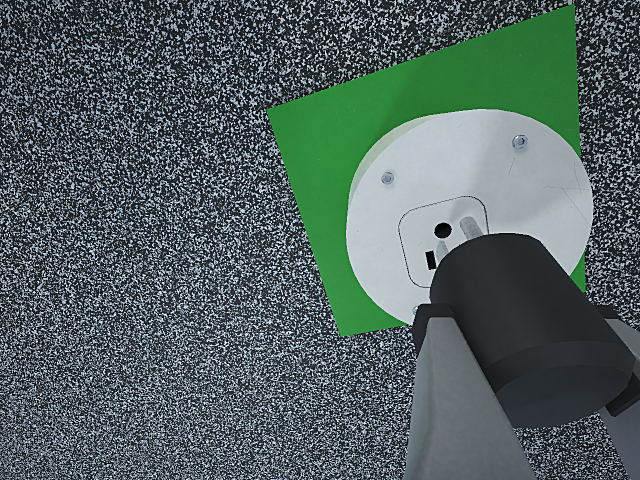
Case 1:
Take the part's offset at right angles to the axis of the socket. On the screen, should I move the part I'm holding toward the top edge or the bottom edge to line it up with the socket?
bottom
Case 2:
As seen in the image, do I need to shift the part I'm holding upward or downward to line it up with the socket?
downward
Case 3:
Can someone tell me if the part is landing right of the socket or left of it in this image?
It's landing right of it.
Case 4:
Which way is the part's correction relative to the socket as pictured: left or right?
Left
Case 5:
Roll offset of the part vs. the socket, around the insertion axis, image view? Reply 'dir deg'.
cw 17
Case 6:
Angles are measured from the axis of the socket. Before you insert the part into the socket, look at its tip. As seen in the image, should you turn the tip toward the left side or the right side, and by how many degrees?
The right side, 5 degrees
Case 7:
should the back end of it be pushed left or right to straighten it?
left
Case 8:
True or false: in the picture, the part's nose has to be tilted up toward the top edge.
False
